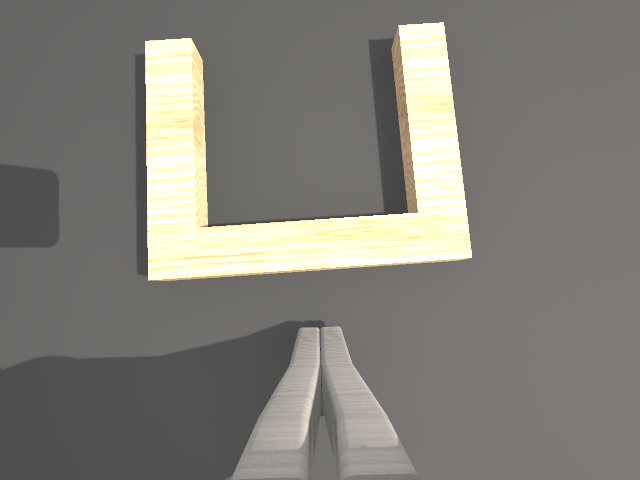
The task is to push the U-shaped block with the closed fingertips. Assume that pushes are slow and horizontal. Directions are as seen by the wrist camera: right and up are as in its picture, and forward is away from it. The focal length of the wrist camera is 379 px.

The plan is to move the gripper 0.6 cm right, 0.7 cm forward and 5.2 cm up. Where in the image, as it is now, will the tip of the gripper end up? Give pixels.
(337, 199)

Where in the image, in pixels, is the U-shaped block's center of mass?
(305, 180)

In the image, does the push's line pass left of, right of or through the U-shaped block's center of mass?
Right of it

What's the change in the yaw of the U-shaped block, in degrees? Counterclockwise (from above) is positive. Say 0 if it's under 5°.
8
